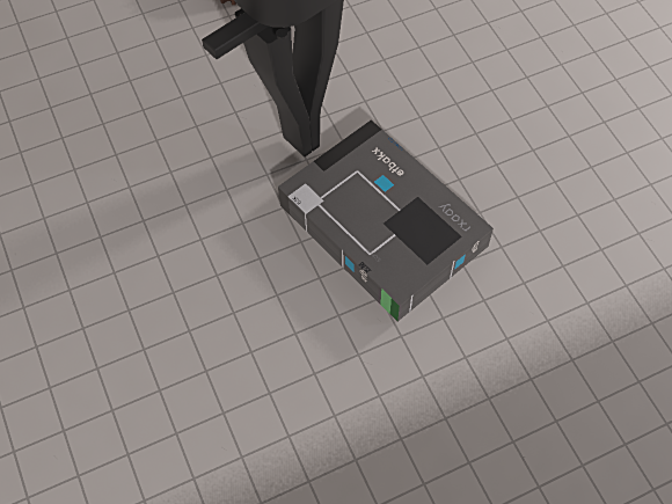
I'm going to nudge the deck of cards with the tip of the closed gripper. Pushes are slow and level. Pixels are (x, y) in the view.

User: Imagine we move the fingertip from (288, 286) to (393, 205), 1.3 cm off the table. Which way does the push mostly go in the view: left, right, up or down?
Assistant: right

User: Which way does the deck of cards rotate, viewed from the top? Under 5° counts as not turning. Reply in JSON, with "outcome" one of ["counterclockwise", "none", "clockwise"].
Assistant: {"outcome": "none"}
